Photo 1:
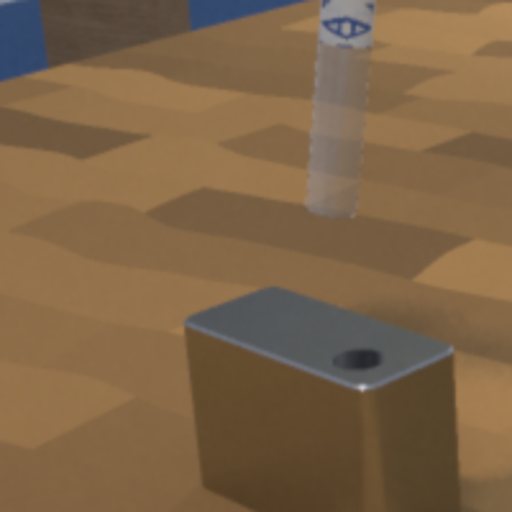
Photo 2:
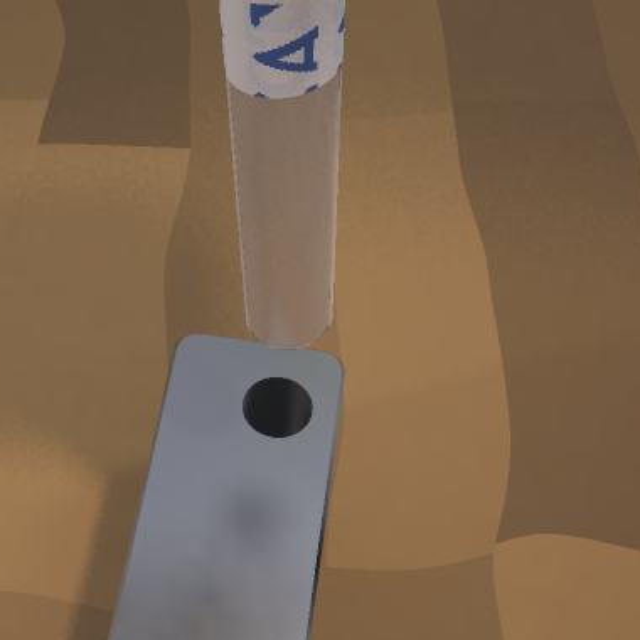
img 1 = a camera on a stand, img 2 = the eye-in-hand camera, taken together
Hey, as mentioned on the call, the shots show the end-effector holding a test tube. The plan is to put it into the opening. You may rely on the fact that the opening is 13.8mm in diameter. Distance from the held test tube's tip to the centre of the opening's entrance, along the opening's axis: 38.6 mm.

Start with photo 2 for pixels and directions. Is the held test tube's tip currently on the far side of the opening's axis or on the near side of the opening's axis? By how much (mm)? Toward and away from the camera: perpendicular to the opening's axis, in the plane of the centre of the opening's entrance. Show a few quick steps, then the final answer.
Photo 2: leading end at (289, 319), opening at (277, 406)
Photo 1: leading end at (331, 212), opening at (358, 359)
Let g be the gap along the axis, d the offset away from photo 2's camera, and s the offset to the right in photo 2
s ≈ -0.8 mm
In photo 2 it looks 13.5 mm out along the axis: 0.52 g + 0.86 d = 13.5
In photo 1 it looks 37.9 mm out along the axis: 0.92 g - 0.3 d - 0.26 s = 37.9
Solving: g = 38.5 mm, d = -7.6 mm
=> near side, 7.6 mm
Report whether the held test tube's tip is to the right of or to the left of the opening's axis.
left
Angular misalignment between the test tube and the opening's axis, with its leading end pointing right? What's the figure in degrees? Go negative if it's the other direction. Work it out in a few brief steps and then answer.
Leading end at (289, 319)
30 mm back along its center line: (285, 160)
If it were straight, that would be at (315, 175)
The difference has a component of 32.4 px left
At about 8.04 px/mm, that's 32.4 / 8.04 = 4.0 mm
Its top leans asin(4.0 / 30) = 8° that way, so its leading end points right
=> 8
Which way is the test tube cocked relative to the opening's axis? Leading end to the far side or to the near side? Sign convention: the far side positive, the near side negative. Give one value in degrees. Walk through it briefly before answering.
If it were straight, the test tube would be seen about 36° from end-on
It's seen about 41° from end-on
Its top leans 41 - 36 = 5° to the far side, so its leading end points to the near side
=> -5
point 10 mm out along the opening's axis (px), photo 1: (356, 324)
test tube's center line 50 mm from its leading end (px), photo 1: (347, 17)
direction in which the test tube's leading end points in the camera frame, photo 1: [-0.13, 0.94, 0.32]
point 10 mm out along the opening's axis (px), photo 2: (282, 379)
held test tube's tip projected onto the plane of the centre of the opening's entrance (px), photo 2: (267, 439)
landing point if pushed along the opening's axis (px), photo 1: (341, 351)
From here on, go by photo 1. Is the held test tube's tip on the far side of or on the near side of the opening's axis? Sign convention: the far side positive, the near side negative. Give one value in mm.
6.2
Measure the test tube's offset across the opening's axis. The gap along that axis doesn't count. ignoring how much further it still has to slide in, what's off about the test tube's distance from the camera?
it's too far
